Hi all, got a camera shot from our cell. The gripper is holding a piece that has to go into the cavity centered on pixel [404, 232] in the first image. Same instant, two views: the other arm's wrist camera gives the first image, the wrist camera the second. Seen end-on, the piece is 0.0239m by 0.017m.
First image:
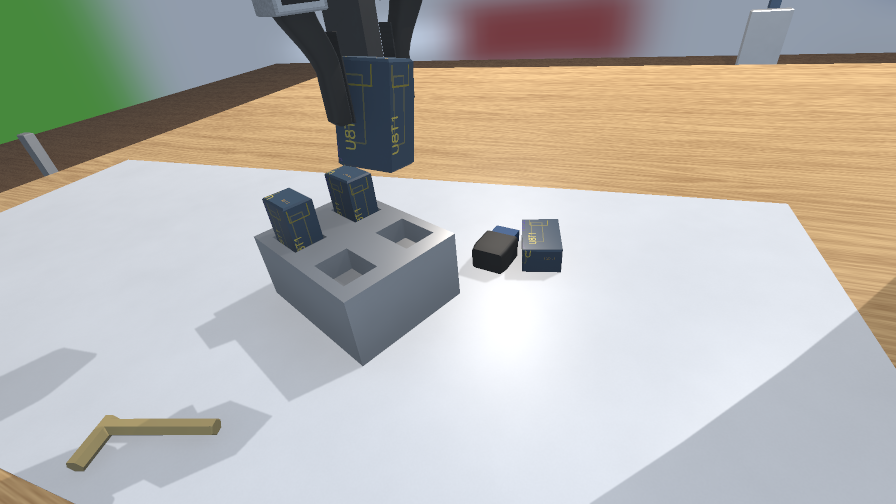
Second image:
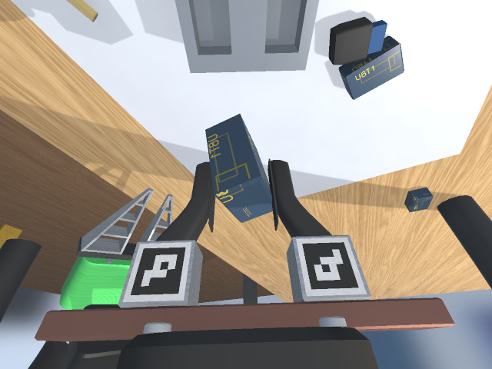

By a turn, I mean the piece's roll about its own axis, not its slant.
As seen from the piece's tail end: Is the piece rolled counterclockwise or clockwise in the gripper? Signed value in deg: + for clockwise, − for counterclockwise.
-20
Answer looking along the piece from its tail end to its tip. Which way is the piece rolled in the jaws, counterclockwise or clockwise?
counterclockwise
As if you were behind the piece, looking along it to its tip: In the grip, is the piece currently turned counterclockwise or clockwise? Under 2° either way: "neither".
counterclockwise
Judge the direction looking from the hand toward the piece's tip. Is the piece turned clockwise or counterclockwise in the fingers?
counterclockwise
